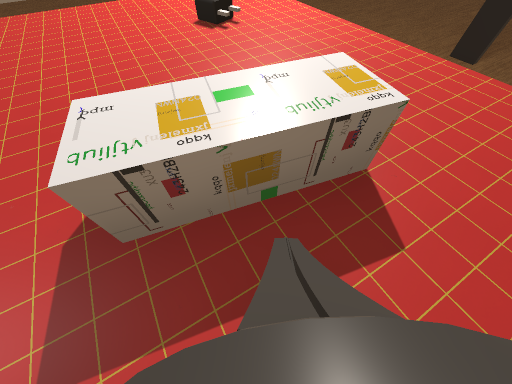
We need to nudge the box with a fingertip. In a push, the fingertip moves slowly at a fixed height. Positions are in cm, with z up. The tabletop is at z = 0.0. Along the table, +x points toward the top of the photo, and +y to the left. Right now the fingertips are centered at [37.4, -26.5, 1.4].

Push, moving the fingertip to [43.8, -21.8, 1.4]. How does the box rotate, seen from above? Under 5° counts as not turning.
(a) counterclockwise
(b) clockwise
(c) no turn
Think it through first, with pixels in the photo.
The push goes from [285, 253] to [197, 147].
In the photo, it goes mostly up.
The center of mass is at [242, 139]. Projected to the push's height, it's at [243, 151].
The push's line passes left of the center of mass.
Pushing up, left of the center of mass, turns it clockwise.
Answer: b

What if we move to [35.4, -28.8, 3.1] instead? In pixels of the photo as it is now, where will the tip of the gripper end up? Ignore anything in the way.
[378, 299]
